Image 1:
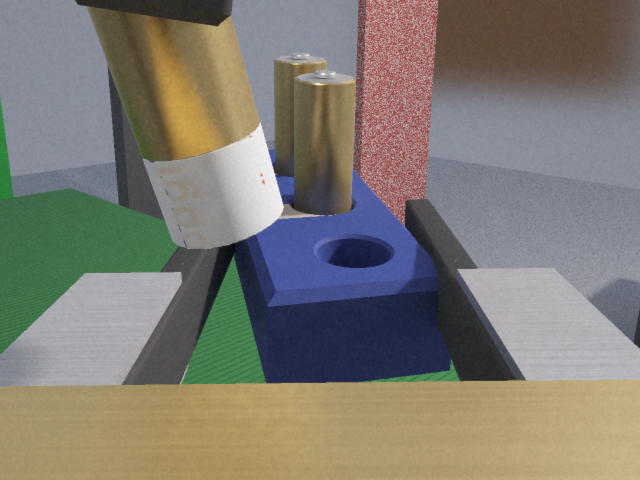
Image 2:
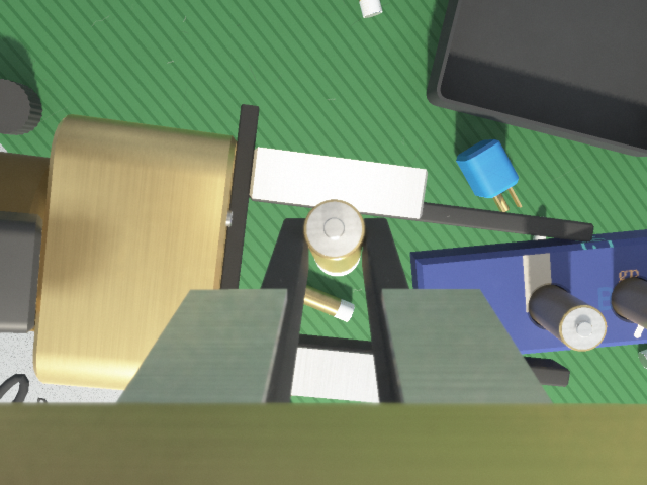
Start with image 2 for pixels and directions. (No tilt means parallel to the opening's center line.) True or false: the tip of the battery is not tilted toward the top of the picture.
True
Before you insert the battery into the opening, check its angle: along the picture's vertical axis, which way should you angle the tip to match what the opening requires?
Up
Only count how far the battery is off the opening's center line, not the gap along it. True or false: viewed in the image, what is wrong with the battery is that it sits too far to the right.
False
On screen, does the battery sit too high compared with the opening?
Yes
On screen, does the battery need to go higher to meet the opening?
No
